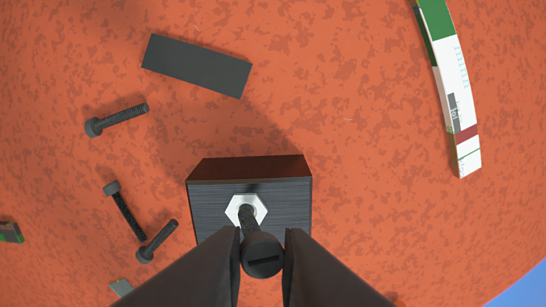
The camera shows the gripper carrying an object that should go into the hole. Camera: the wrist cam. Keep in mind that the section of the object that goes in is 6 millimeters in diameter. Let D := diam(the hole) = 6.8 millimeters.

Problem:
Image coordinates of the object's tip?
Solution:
[245, 214]

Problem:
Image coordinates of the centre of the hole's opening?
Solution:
[246, 212]

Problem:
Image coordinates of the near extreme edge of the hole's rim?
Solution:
[247, 205]

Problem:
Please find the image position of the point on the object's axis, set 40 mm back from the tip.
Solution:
[262, 257]

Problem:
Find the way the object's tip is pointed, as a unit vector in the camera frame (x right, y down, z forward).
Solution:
[-0.21, -0.04, 0.98]

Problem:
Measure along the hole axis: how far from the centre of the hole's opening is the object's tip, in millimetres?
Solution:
6.4 mm

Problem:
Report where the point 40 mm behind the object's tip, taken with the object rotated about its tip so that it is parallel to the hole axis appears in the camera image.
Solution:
[232, 286]

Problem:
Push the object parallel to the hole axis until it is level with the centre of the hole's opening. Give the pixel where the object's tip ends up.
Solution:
[246, 206]

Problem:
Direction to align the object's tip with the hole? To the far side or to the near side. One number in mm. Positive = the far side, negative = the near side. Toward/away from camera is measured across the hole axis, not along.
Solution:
+2.4

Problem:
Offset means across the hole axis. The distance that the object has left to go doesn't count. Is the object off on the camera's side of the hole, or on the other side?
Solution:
the camera's side

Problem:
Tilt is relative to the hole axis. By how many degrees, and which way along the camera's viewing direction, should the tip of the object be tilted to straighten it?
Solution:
15° toward the camera

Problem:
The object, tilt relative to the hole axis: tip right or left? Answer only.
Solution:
left

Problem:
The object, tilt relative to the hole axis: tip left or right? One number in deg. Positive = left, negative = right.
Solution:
+9
